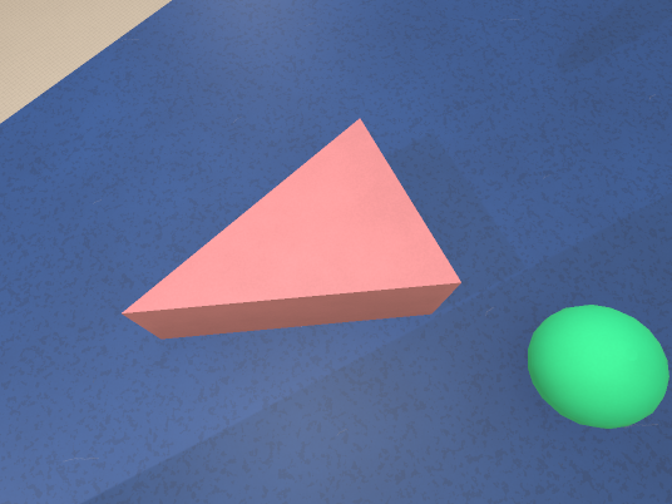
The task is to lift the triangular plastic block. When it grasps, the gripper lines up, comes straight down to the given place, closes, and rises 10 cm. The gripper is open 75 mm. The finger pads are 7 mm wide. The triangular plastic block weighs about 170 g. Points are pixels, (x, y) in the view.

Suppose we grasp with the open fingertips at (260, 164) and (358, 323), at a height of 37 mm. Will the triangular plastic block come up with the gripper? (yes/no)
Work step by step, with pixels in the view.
Way in: clear.
The fingers overlap it by 7 mm from their tips.
Width at the pads: 50 mm
Once gripped, the pads press on it about 20° from head-on.
Weight: about 170 g
Center of mass: (317, 253), 4 mm horizontally from the middle of where it's gripped
The pads can hold that.
Answer: yes
